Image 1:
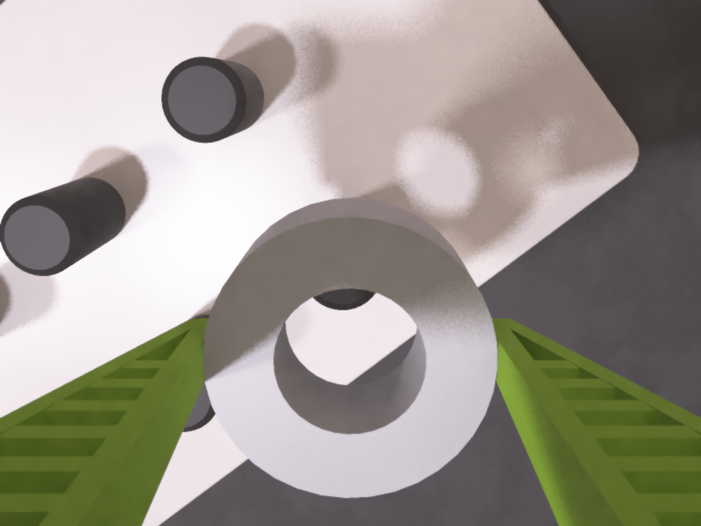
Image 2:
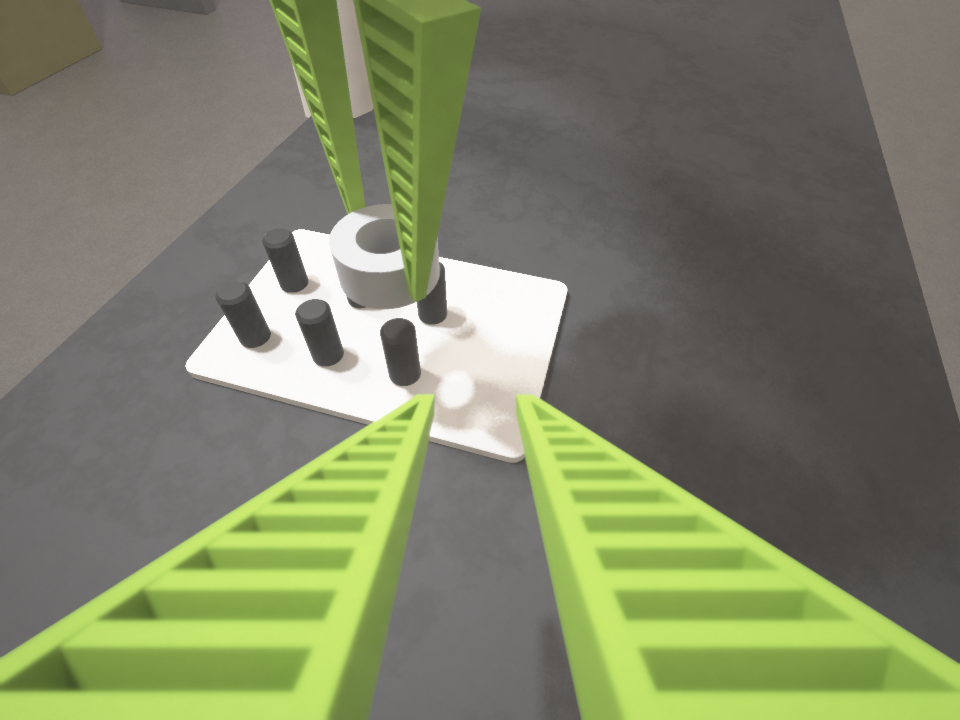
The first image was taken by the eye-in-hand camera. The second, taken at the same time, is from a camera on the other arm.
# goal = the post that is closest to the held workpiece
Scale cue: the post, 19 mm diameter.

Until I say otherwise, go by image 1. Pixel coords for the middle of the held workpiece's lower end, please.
[351, 323]

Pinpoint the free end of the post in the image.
[342, 273]

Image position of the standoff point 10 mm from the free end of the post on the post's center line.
[341, 283]

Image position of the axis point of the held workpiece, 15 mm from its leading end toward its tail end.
[350, 349]

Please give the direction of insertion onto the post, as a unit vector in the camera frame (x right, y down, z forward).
[0.00, -0.21, 0.98]

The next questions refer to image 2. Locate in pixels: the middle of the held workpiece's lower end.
[389, 273]

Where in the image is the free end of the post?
[397, 328]

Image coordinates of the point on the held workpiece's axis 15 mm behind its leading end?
[385, 248]

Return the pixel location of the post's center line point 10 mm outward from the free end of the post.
[395, 315]

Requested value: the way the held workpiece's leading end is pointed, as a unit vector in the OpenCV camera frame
[0.00, 0.62, 0.79]

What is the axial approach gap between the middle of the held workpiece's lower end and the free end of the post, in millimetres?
40.3 mm

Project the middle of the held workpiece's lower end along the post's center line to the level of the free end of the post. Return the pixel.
[399, 331]

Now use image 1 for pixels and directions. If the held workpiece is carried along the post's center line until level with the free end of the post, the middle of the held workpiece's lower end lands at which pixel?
[351, 273]

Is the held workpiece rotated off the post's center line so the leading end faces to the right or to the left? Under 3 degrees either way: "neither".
neither

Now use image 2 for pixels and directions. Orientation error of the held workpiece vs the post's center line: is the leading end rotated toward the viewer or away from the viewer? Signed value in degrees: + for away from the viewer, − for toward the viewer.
0
